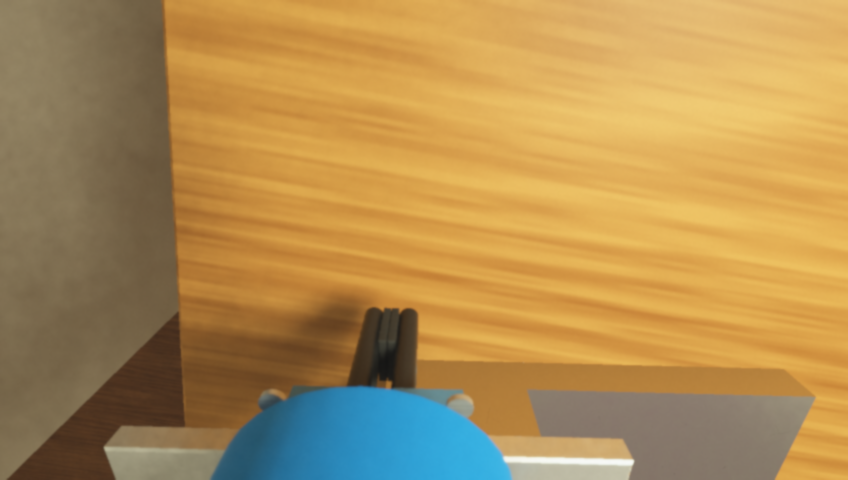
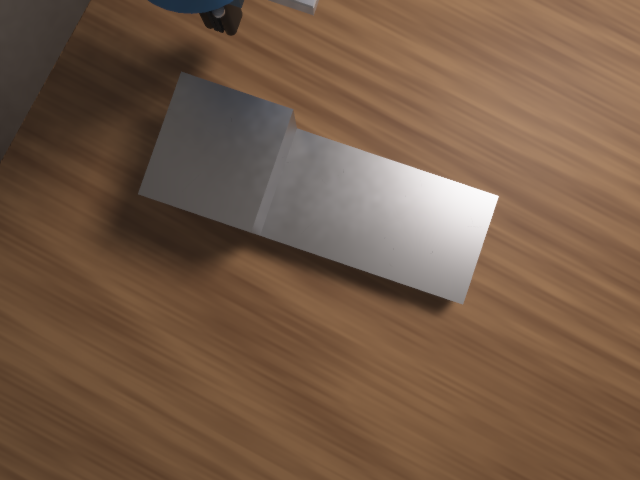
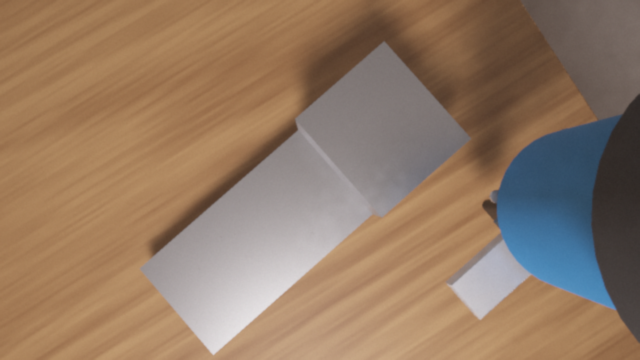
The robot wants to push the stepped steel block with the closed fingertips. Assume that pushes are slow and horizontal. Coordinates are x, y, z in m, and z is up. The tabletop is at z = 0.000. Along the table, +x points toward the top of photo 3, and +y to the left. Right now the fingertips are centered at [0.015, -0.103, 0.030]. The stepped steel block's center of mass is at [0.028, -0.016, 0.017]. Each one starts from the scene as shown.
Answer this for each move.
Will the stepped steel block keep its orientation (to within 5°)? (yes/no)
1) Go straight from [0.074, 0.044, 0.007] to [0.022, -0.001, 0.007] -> no
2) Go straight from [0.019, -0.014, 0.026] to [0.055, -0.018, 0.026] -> yes
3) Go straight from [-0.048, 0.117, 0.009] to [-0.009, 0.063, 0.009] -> yes
